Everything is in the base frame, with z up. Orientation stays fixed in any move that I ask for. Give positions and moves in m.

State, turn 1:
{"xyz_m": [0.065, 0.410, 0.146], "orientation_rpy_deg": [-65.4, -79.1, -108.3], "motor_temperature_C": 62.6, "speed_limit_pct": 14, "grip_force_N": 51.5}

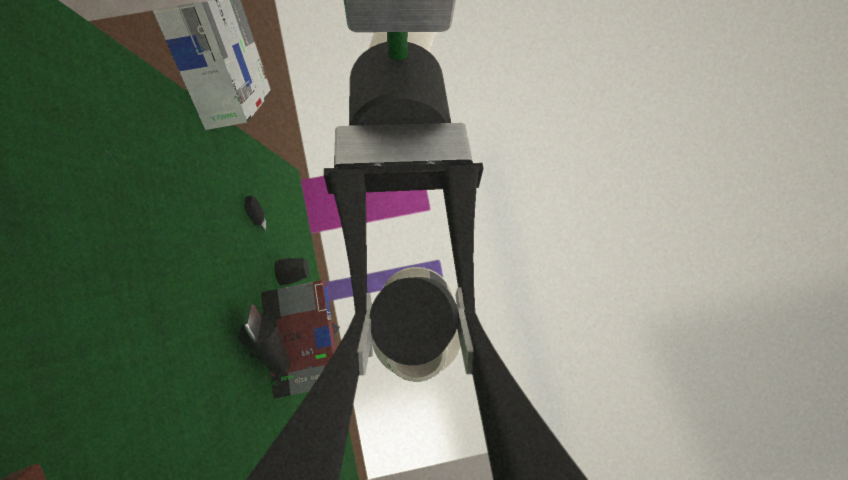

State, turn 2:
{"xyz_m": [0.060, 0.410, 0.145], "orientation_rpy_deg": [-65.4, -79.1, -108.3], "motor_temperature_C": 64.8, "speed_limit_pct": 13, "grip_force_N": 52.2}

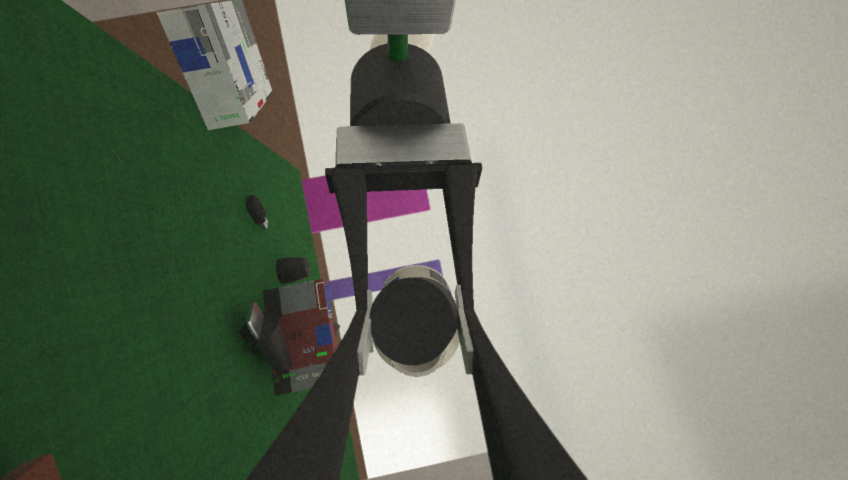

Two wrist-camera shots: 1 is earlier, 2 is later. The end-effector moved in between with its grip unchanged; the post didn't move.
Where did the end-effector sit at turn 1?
[0.065, 0.410, 0.146]

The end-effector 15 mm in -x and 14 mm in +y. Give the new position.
[0.045, 0.424, 0.145]

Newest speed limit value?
13%
